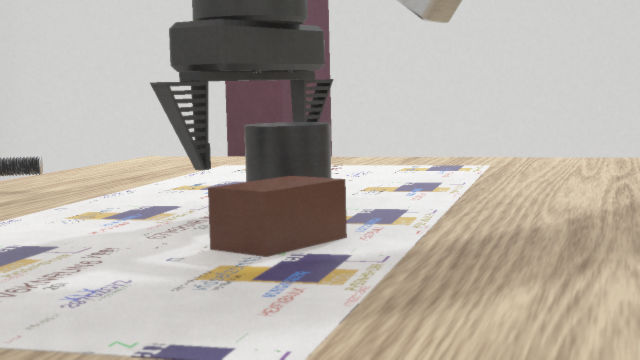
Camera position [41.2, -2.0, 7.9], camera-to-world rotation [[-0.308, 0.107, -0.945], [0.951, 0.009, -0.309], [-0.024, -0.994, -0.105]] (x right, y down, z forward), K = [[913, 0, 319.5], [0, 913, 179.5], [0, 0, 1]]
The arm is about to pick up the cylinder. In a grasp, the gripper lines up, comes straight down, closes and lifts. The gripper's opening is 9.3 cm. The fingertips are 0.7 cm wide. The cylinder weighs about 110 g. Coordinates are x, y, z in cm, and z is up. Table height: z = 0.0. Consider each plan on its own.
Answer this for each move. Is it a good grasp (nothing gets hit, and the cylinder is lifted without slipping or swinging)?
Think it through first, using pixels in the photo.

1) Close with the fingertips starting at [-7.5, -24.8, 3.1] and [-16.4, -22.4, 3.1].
Open fingertips: [206, 169] and [297, 156]
Their height above the table: 3.1 cm
Way in: clear.
The fingers overlap it by 2.4 cm from their tips.
They meet a corner or a slope.
That's too steep for friction to hold.
Answer: No.

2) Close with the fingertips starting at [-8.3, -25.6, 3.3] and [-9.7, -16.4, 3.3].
Open fingertips: [200, 164] and [355, 163]
Their height above the table: 3.3 cm
Way in: clear.
The fingers overlap it by 2.2 cm from their tips.
They meet a corner or a slope.
That's too steep for friction to hold.
Answer: No.

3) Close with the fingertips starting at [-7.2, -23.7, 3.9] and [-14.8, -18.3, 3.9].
Open fingertips: [221, 155] and [348, 145]
Their height above the table: 3.9 cm
Way in: clear.
The fingers overlap it by 1.6 cm from their tips.
Width at the pads: 5.2 cm
Once gripped, the pads press on it about 5° from head-on.
Weight: about 110 g
Center of mass: [288, 168], 0.5 cm horizontally from the middle of where it's gripped
The pads can hold that.
Answer: Yes.

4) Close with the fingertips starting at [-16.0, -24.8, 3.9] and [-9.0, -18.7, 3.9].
Open fingertips: [259, 145] and [312, 153]
Their height above the table: 3.9 cm
Way in: clear.
The fingers overlap it by 1.6 cm from their tips.
Width at the pads: 5.1 cm
Once gripped, the pads press on it head-on.
Weight: about 110 g
Center of mass: [288, 168], 0.2 cm horizontally from the middle of where it's gripped
The pads can hold that.
Answer: Yes.

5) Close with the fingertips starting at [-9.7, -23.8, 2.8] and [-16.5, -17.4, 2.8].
Open fingertips: [238, 171] and [368, 161]
Their height above the table: 2.8 cm
Way in: clear.
The fingers overlap it by 2.7 cm from their tips.
Width at the pads: 5.1 cm
Once gripped, the pads press on it about 10° from head-on.
Weight: about 110 g
Center of mass: [288, 168], 0.6 cm horizontally from the middle of where it's gripped
The pads can hold that.
Answer: Yes.

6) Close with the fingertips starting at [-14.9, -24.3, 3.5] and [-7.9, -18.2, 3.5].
Open fingertips: [262, 152] and [316, 162]
Their height above the table: 3.5 cm
Way in: clear.
The fingers overlap it by 2.0 cm from their tips.
Width at the pads: 5.1 cm
Once gripped, the pads press on it head-on.
Weight: about 110 g
Center of mass: [288, 168], 0.2 cm horizontally from the middle of where it's gripped
The pads can hold that.
Answer: Yes.
